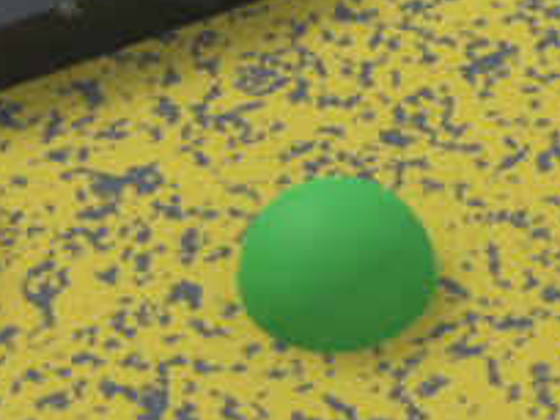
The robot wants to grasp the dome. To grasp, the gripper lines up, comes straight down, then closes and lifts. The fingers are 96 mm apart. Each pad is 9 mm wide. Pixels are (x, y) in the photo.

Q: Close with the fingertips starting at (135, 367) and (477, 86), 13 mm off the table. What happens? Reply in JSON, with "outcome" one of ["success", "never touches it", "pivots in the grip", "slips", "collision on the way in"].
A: {"outcome": "slips"}
